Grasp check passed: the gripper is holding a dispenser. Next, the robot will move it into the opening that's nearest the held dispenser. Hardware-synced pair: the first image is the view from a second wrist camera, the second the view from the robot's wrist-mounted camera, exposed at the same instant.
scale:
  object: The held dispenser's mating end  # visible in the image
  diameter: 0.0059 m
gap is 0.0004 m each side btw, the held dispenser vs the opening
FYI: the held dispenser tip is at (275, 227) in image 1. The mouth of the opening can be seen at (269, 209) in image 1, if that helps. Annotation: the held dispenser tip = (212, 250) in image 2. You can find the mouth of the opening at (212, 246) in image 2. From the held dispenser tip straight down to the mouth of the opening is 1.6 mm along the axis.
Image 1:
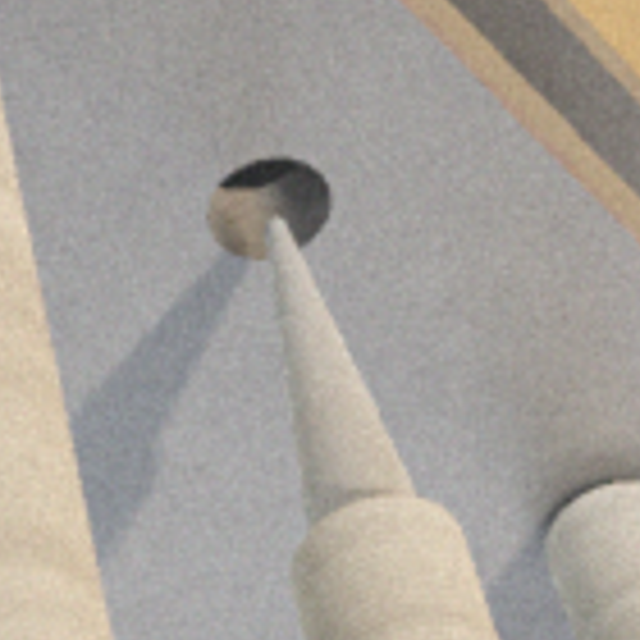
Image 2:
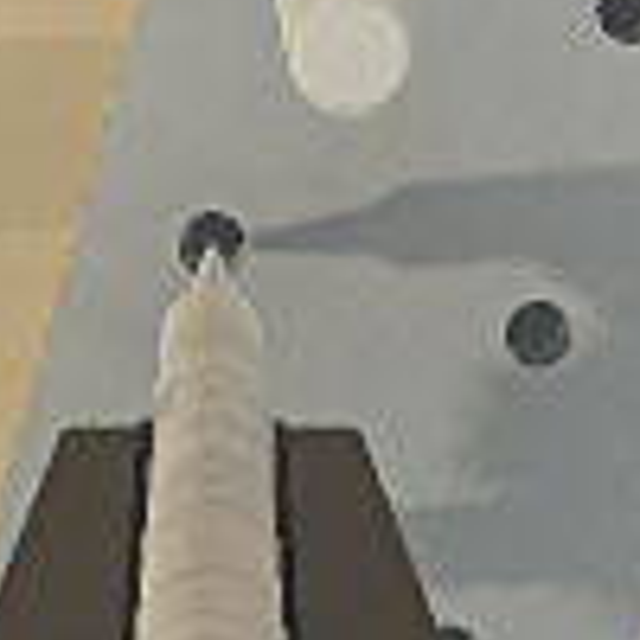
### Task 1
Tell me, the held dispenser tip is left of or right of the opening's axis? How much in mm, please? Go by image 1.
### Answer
0.0 mm
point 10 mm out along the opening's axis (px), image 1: (305, 329)
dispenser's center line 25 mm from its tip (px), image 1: (375, 555)
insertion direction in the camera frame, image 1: [-0.26, -0.50, 0.82]
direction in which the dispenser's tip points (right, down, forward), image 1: [-0.26, -0.50, 0.82]
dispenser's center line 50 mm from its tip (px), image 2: (211, 447)
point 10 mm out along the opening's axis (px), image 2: (212, 276)
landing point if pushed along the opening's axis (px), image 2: (212, 246)
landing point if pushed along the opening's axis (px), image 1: (269, 209)
